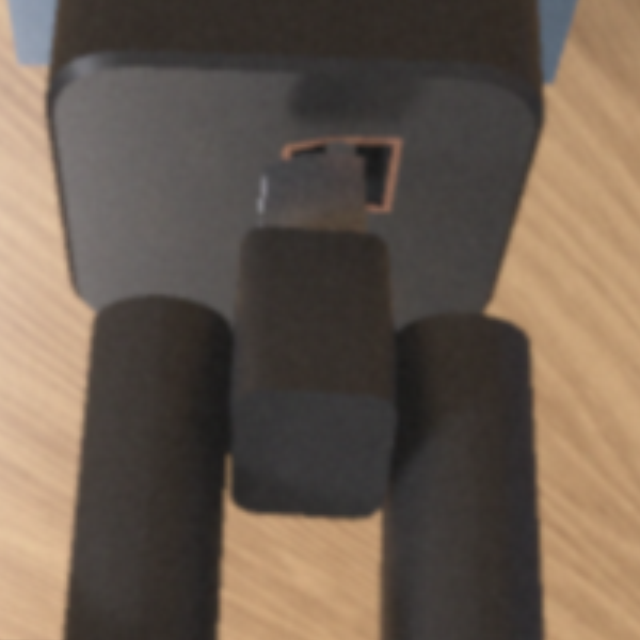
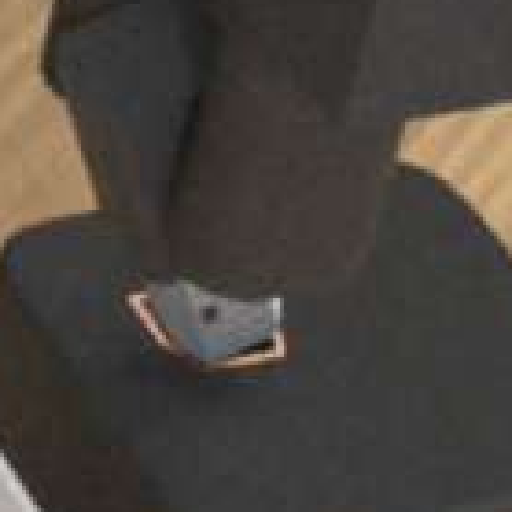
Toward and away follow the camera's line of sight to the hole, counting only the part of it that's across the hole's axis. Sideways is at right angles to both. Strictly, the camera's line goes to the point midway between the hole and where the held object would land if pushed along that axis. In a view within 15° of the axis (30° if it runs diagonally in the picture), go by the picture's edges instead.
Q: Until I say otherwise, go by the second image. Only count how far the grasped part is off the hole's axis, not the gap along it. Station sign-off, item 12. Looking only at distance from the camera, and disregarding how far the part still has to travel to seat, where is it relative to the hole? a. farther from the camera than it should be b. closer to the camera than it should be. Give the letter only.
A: b
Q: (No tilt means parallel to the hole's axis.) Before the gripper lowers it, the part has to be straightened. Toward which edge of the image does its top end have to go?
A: Right
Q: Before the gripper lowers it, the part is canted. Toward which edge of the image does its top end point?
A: Left
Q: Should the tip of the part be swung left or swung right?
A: It should be swung left.
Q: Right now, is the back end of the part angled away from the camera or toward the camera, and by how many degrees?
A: Toward the camera, 15 degrees
